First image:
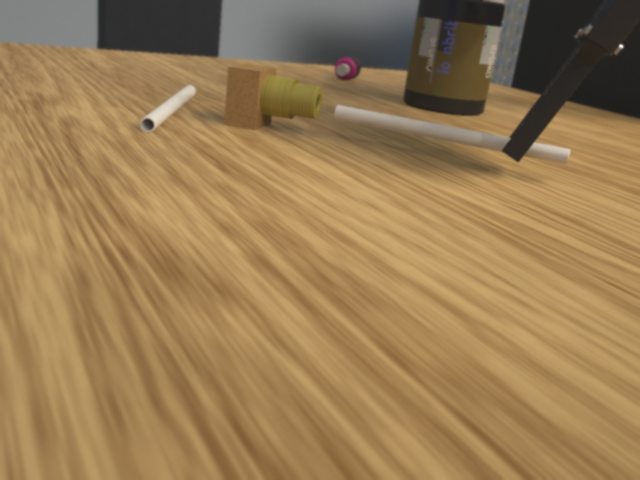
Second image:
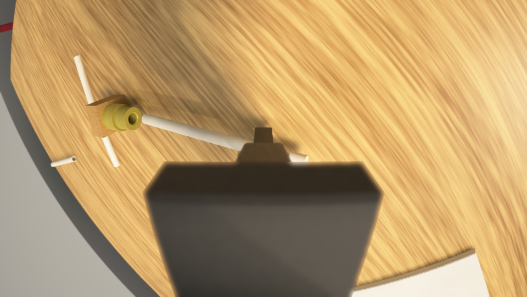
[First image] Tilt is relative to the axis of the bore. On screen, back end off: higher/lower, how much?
Lower, 1.5°
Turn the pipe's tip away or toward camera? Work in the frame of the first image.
toward
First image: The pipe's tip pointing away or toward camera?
away
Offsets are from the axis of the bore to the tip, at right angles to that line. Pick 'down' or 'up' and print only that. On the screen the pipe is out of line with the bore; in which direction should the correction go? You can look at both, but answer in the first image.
up
